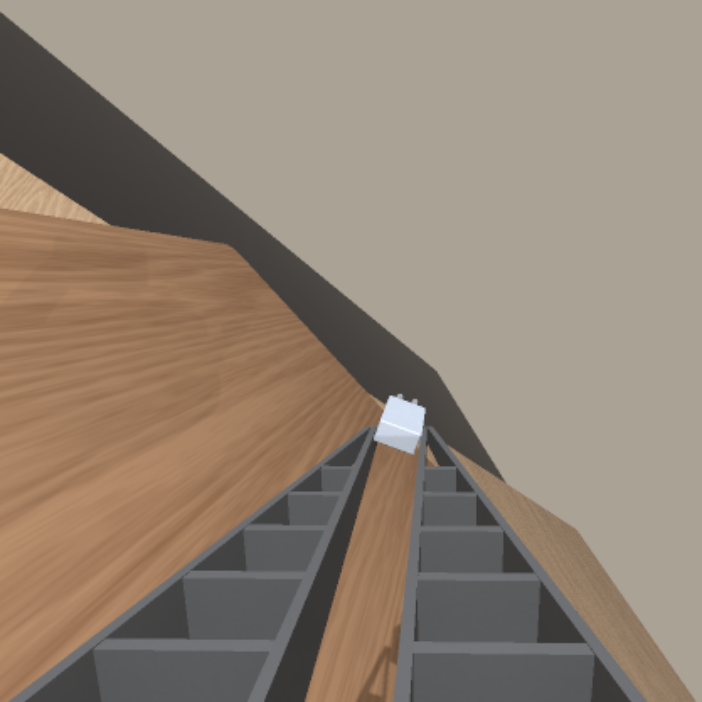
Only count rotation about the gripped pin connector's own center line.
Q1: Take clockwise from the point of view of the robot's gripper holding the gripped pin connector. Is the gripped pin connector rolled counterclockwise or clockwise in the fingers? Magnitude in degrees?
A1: 20 degrees clockwise
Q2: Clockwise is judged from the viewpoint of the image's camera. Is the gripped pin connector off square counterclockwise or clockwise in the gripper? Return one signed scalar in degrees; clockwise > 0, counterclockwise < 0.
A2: 20
